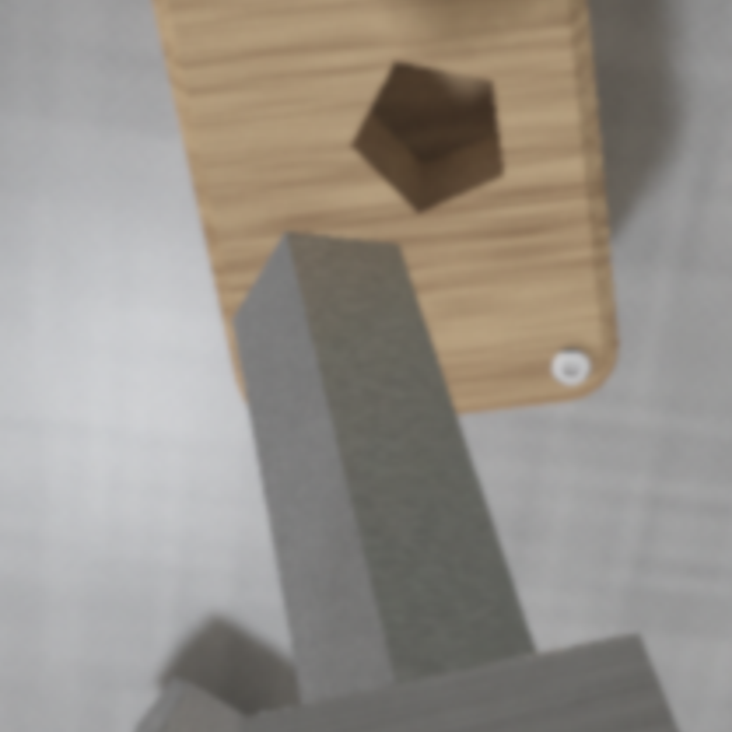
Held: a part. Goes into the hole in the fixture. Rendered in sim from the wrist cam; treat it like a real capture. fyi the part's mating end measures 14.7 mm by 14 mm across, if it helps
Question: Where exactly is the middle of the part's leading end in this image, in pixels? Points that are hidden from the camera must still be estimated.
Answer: (327, 300)
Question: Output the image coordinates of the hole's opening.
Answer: (432, 136)
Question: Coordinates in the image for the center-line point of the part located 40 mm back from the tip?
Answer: (420, 654)
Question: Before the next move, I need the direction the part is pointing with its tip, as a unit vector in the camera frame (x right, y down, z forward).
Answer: [-0.27, -0.63, 0.72]
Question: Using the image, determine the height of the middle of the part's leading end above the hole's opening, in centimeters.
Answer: 3.65 cm
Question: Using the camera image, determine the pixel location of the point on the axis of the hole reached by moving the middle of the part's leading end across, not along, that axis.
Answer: (421, 265)
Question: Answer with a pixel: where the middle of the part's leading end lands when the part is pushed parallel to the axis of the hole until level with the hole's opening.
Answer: (357, 164)
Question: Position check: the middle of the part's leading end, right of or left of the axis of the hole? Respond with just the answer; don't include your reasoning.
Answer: left
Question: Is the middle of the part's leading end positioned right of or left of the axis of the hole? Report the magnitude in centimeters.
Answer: left, 0.69 cm
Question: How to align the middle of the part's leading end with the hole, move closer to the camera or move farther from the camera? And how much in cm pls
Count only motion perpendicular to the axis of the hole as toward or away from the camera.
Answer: closer, 0.43 cm
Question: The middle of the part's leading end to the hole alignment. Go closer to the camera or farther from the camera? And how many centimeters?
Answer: closer, 0.43 cm
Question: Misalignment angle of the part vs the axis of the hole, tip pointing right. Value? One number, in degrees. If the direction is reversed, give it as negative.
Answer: -14
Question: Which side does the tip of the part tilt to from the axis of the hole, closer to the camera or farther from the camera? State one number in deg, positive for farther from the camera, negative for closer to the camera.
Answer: -10
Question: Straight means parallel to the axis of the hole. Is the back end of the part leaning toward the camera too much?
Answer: No
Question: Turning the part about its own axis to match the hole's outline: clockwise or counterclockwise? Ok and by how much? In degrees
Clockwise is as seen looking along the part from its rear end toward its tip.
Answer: counterclockwise, 2°
